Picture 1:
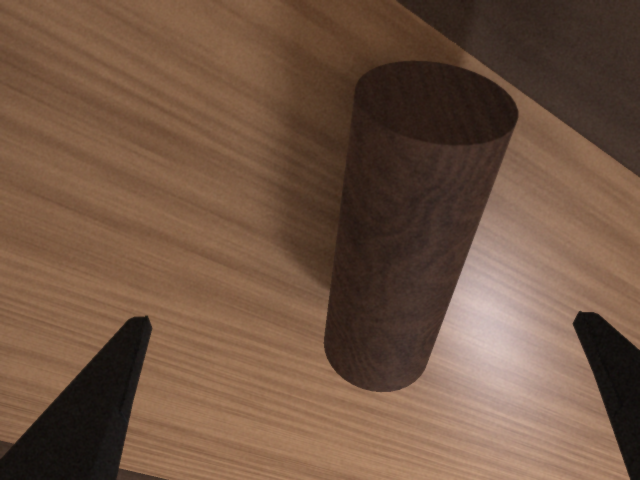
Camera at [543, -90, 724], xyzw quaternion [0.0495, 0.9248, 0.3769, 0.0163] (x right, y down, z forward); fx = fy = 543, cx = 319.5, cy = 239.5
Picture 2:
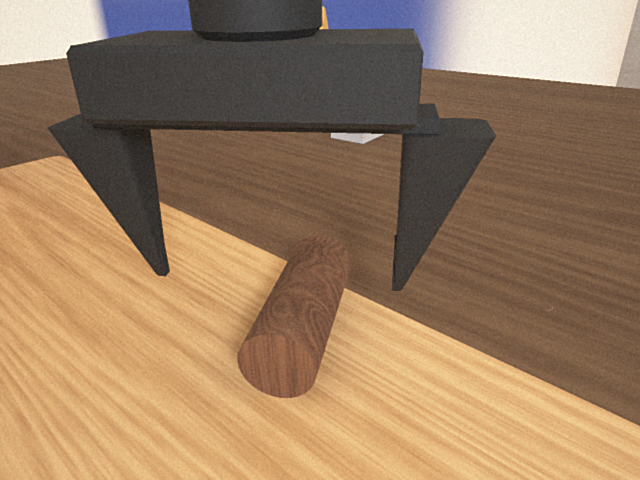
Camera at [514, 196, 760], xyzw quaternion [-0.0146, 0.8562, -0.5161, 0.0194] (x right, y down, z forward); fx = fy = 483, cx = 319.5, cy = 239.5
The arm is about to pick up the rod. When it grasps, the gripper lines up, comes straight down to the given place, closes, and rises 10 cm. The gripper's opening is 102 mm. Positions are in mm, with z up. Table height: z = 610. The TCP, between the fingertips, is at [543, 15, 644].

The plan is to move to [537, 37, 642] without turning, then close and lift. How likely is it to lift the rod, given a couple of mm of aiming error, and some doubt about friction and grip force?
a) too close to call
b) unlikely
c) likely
b
